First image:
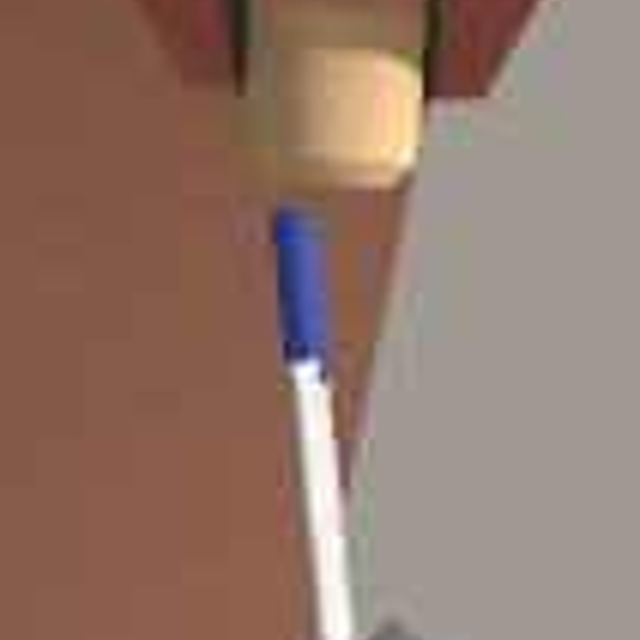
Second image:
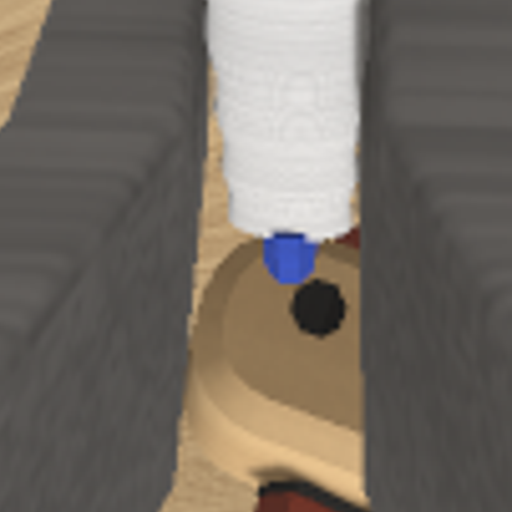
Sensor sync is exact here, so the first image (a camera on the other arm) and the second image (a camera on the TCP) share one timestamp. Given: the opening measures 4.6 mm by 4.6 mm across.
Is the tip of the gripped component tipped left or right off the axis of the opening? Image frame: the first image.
left
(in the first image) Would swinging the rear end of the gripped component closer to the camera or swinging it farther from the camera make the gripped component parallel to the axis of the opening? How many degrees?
3 degrees closer
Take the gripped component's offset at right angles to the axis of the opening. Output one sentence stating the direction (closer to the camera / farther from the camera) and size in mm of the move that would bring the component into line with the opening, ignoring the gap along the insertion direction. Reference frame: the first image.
Move it 3.5 mm closer to the camera.
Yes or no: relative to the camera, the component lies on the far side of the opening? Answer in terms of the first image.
Yes
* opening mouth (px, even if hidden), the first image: (309, 176)
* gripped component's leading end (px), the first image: (291, 212)
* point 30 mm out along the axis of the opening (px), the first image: (291, 468)
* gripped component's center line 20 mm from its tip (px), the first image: (310, 400)
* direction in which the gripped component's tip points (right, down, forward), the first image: [-0.10, -0.97, -0.22]
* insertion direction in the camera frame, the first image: [0.06, -0.98, -0.17]
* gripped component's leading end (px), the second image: (290, 258)
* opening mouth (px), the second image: (318, 307)
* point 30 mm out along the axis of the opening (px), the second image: (364, 174)
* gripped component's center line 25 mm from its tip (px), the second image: (289, 188)
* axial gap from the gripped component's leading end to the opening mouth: 3.9 mm
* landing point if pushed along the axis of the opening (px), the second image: (286, 273)
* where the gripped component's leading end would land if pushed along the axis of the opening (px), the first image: (293, 174)
